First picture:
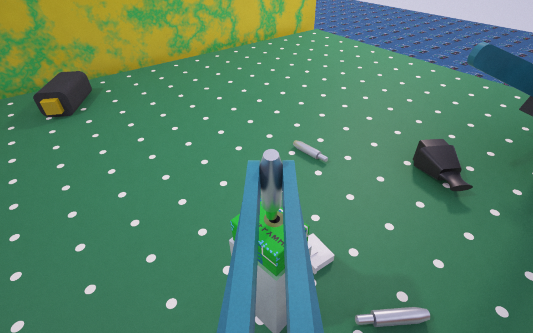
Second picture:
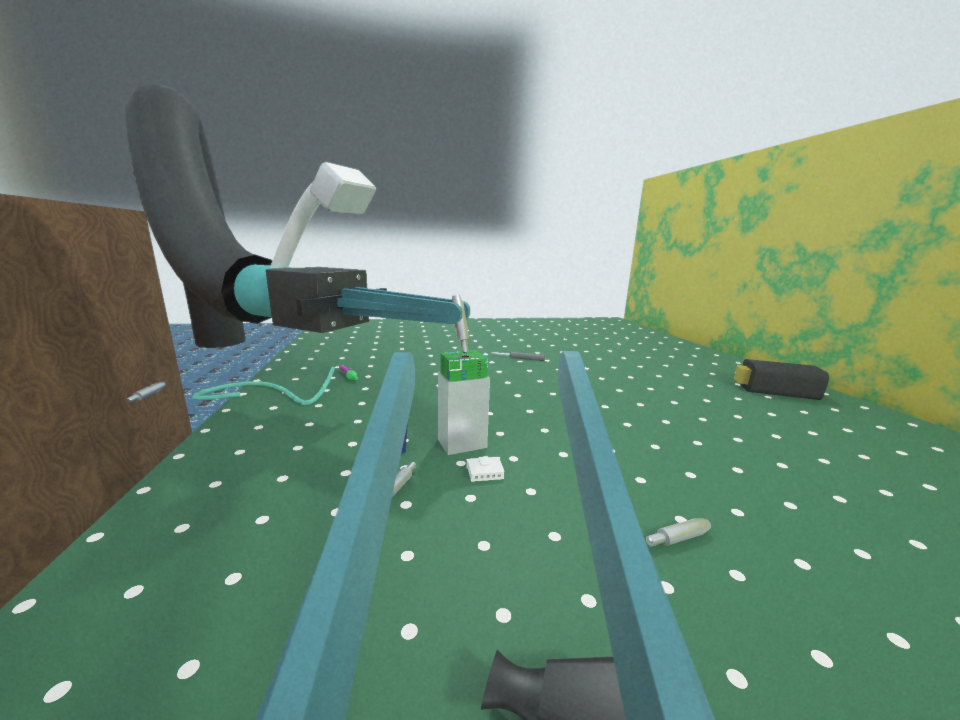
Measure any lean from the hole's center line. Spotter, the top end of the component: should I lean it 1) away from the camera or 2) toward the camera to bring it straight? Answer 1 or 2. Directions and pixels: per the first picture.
1

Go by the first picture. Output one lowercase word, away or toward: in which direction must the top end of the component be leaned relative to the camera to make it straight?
away

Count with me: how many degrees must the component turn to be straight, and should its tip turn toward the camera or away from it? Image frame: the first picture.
11 degrees, toward the camera.

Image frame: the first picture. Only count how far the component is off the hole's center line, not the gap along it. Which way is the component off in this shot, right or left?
It's off to the left.

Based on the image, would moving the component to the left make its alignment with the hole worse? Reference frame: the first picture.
Yes

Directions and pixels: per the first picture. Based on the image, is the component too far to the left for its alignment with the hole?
Yes
